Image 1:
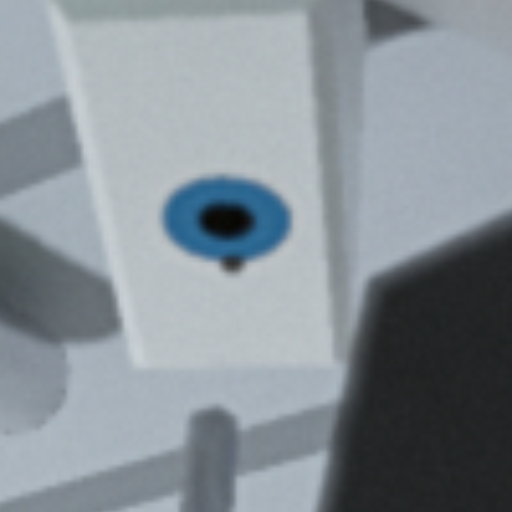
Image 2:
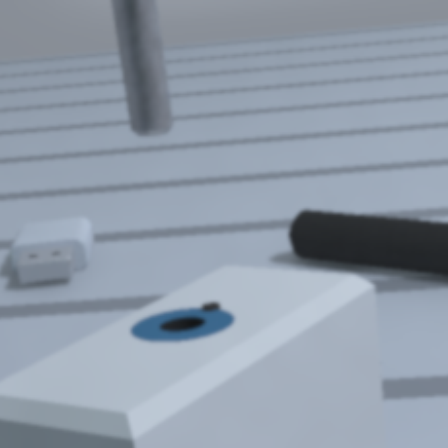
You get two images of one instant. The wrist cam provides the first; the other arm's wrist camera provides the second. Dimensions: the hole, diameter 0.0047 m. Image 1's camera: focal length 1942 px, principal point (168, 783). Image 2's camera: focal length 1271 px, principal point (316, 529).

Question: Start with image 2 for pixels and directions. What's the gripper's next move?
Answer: It's lined up and straight, so push it straight in.
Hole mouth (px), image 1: (226, 220)
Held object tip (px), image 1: (213, 416)
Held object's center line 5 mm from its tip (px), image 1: (209, 473)
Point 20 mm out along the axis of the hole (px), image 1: (211, 432)
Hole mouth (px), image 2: (182, 324)
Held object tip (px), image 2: (153, 133)
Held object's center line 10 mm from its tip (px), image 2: (136, 19)
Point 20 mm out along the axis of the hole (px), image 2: (153, 119)
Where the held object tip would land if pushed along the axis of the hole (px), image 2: (180, 325)
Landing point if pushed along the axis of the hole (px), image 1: (227, 219)
